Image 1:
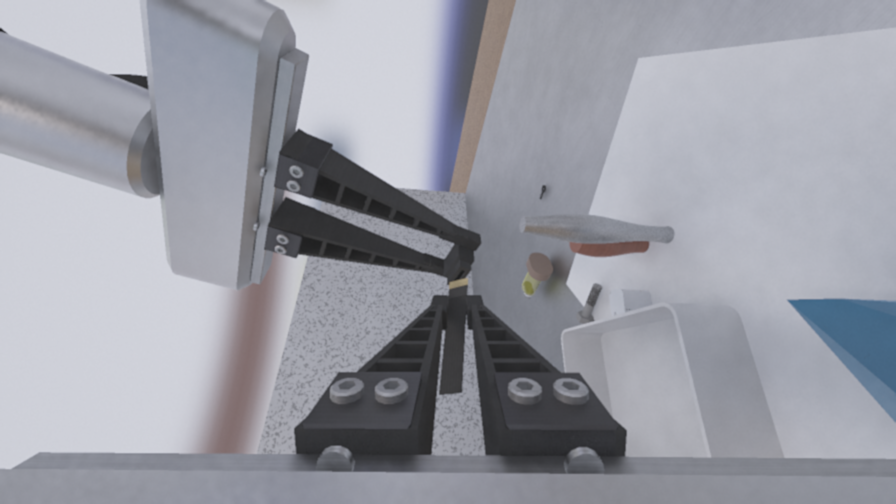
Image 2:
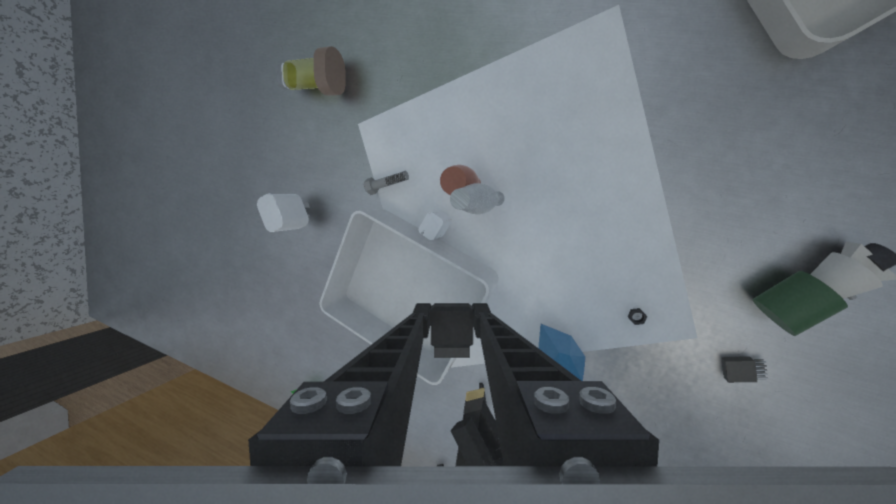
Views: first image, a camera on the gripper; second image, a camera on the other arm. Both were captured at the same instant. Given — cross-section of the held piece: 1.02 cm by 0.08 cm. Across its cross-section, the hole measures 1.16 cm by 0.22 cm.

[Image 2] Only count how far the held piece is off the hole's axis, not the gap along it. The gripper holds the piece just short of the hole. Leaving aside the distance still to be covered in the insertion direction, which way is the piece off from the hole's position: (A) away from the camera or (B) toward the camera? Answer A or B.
B
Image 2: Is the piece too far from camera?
No
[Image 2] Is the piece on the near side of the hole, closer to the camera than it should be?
Yes
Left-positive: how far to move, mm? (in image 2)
10.9 mm
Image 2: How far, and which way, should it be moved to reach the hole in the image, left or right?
10.9 mm left
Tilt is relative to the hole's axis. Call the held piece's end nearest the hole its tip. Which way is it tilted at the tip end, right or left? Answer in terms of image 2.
right
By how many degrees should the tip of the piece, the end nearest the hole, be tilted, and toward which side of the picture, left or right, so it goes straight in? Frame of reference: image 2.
8.6° to the left
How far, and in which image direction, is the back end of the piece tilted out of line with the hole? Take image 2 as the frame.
8.6° to the left
